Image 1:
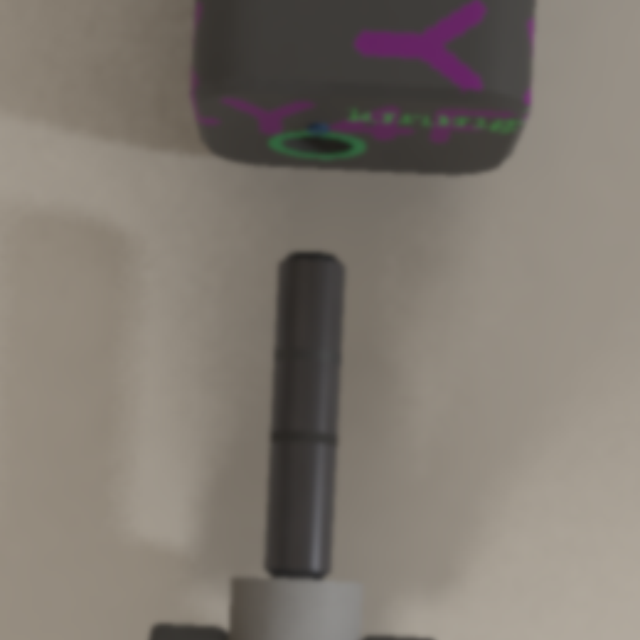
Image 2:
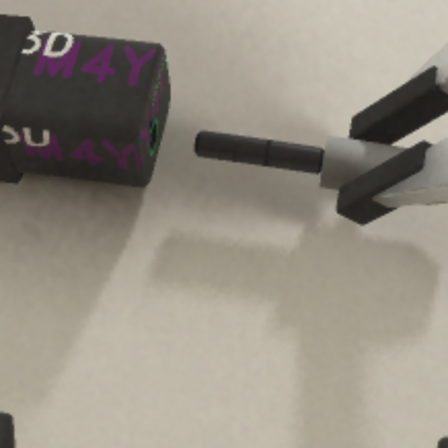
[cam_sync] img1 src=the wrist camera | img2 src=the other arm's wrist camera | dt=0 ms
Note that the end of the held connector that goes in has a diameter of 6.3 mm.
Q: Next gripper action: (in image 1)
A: It's lined up and straight, so slide it straight in.
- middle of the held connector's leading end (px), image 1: (312, 255)
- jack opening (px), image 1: (317, 145)
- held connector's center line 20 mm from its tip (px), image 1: (302, 472)
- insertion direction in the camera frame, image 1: [0.05, -1.00, -0.02]
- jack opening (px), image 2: (153, 137)
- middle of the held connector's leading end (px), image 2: (196, 143)
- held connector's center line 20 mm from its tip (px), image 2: (281, 155)
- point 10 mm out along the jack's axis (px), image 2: (195, 142)
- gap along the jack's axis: 10 mm
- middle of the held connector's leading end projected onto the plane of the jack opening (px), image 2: (153, 137)
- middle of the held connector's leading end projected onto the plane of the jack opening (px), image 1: (317, 145)
